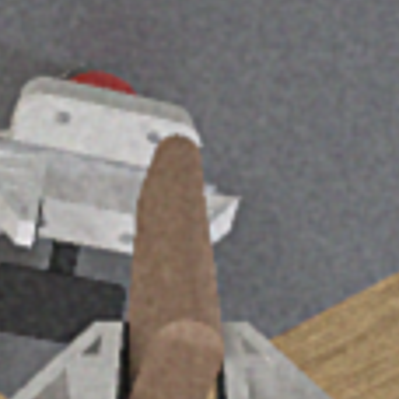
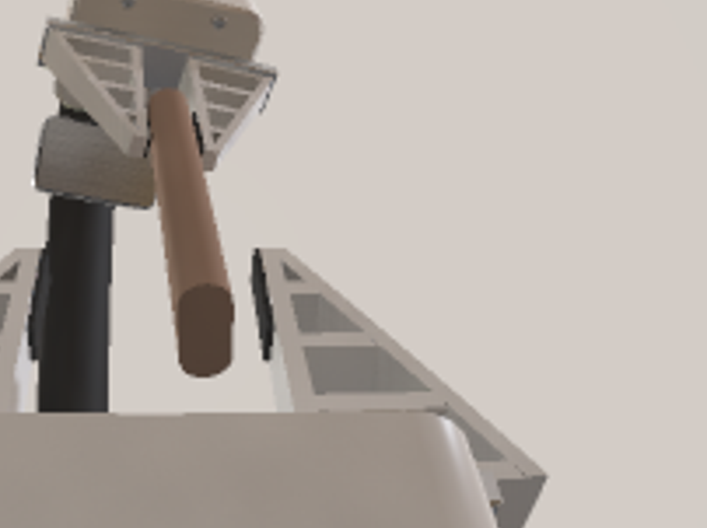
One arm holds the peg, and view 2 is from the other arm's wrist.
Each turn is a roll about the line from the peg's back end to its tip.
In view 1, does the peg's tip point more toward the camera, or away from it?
Away

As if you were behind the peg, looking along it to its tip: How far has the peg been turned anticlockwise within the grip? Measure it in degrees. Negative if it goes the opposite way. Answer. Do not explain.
-18

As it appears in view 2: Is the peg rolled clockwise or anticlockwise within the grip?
Anticlockwise
